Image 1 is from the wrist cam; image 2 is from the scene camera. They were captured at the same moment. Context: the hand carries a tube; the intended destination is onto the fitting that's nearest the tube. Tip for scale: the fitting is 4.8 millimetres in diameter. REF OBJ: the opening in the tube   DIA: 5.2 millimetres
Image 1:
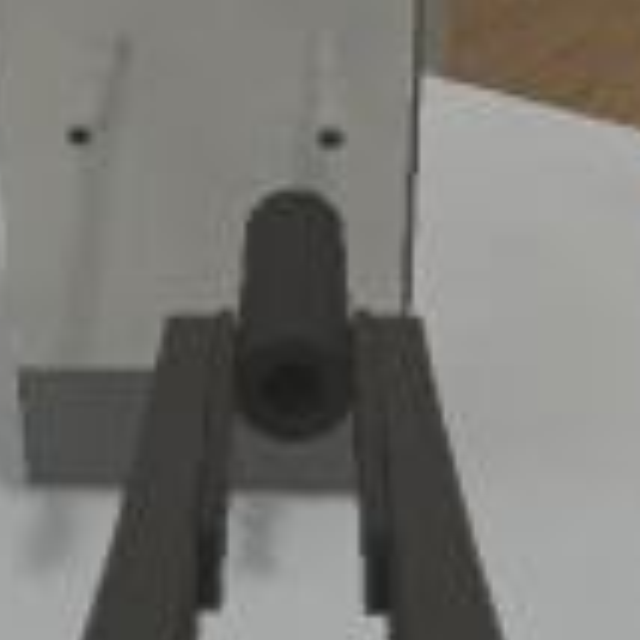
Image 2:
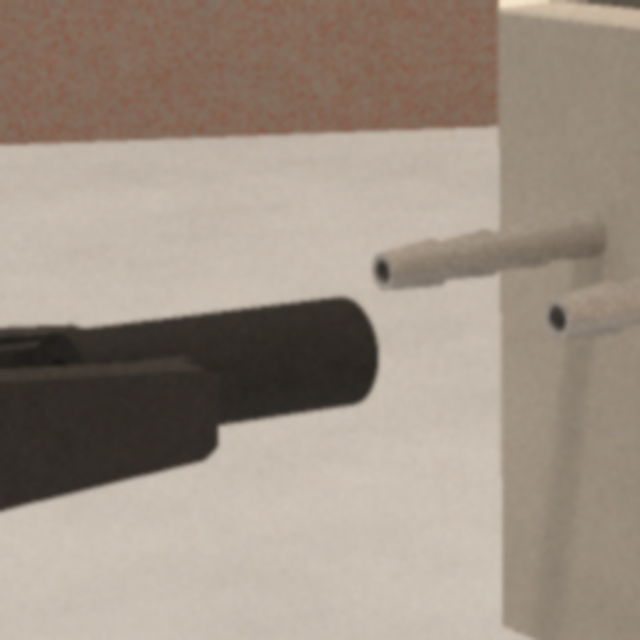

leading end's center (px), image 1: (294, 232)
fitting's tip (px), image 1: (329, 139)
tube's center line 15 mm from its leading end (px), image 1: (294, 309)
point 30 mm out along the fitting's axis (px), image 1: (329, 285)
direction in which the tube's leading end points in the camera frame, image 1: [0.02, -0.41, 0.91]
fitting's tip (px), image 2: (557, 318)
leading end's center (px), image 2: (348, 350)
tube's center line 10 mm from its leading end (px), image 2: (251, 364)
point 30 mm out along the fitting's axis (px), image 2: (274, 375)
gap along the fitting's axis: 20 mm
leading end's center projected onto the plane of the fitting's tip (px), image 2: (533, 313)
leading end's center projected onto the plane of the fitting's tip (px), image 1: (298, 140)
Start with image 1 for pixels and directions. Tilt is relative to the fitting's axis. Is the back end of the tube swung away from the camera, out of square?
No
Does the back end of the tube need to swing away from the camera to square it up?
Yes
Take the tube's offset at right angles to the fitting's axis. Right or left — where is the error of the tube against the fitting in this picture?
Left
